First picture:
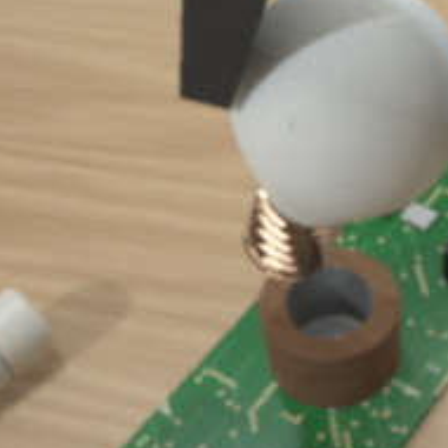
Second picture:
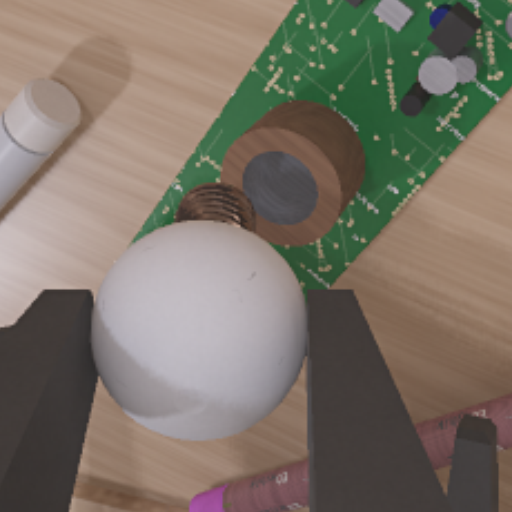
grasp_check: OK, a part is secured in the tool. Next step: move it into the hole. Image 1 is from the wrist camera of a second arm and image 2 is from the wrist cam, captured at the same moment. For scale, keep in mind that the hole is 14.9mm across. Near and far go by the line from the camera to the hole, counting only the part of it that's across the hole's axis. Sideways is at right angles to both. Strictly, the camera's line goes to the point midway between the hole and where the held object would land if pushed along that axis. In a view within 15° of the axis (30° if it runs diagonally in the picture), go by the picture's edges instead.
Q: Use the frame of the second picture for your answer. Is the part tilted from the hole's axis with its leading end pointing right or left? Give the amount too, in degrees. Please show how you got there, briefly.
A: Leading end at (216, 215)
30 mm back along its center line: (201, 320)
If it were straight, that would be at (128, 305)
The difference has a component of 63.7 px right
At about 6.92 px/mm, that's 63.7 / 6.92 = 9.2 mm
Its tail end leans asin(9.2 / 30) = 18° that way, so its leading end points left
Answer: Left, 18°
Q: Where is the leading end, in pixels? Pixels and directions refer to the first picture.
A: (284, 245)
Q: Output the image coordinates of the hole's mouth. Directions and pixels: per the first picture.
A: (329, 301)
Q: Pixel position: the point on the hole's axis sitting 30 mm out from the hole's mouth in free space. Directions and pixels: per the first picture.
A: (315, 172)
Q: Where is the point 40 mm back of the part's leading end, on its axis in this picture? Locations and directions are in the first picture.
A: (369, 54)
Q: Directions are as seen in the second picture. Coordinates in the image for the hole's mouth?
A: (279, 188)
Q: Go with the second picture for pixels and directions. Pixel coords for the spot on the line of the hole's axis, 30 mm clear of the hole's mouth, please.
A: (208, 267)
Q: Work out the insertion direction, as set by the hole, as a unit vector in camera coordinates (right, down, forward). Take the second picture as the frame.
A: [0.36, -0.40, 0.84]
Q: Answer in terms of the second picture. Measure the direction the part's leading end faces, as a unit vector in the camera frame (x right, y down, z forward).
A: [0.00, -0.47, 0.88]
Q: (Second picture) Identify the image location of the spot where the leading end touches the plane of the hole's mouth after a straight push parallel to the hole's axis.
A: (249, 182)
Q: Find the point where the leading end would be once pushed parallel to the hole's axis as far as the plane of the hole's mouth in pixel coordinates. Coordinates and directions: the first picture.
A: (293, 300)
